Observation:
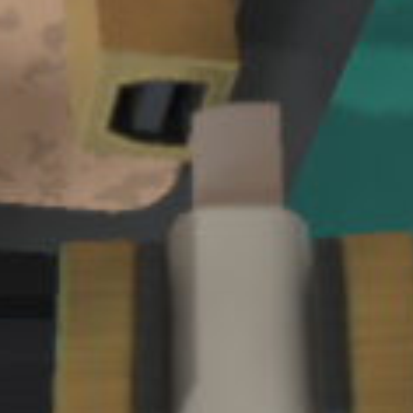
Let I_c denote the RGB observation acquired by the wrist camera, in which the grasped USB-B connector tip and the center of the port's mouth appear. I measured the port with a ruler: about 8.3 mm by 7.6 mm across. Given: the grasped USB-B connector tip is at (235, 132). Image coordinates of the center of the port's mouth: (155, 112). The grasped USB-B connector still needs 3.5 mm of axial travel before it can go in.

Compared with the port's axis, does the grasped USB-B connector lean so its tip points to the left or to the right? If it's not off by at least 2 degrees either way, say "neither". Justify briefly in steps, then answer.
Tip at (235, 132)
20 mm back along its center line: (241, 329)
If it were straight, that would be at (263, 323)
The difference has a component of 22.8 px to the left
At about 12.64 px/mm, that's 22.8 / 12.64 = 1.8 mm
Its tail end leans asin(1.8 / 20) = 5° that way, so its tip points to the right
Final answer: right
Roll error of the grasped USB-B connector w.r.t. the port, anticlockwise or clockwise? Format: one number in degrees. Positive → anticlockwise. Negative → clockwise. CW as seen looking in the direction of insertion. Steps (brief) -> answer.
Across its tip, its midline runs from (193, 134) to (278, 131)
Matched to the port, that would run from (194, 126) to (276, 139)
So it's rolled about 16° anticlockwise
Final answer: 16
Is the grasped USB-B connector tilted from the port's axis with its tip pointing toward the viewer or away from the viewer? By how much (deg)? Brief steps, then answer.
If it were straight, the grasped USB-B connector would be seen about 49° from end-on
It's seen about 50° from end-on
Its tail end leans 50 - 49 = 1° away from the viewer, so its tip points toward the viewer
Final answer: toward, 1 degree
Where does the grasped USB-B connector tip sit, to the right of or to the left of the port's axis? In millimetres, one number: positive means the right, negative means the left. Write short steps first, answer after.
Tip at (235, 132), port at (155, 112)
Gap along the axis ≈ 3.5 mm
Pushed straight in, it lands at (231, 102)
Its miss has a component of 76.9 px to the right
Scale that way ≈ 11.52 px/mm
Offset = 76.9 / 11.52 = 6.7 mm
Final answer: 6.7
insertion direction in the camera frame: [-0.10, -0.85, 0.52]
